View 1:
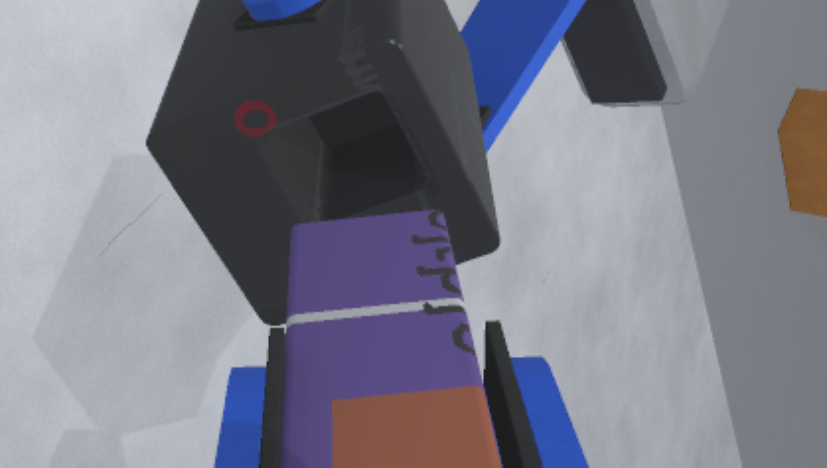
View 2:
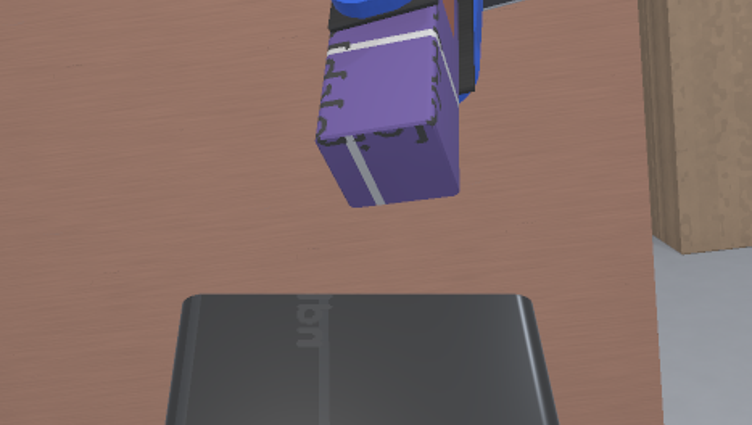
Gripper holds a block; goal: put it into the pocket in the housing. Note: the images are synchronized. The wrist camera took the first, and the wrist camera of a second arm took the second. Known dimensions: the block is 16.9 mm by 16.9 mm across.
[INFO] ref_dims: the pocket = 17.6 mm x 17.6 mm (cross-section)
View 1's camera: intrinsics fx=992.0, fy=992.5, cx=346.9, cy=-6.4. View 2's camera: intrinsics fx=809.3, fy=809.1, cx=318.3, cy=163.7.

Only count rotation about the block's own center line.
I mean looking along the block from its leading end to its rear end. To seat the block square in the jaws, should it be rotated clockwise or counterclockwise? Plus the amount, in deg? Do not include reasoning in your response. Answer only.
4.7° counterclockwise

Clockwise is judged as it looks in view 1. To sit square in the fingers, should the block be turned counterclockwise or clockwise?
clockwise
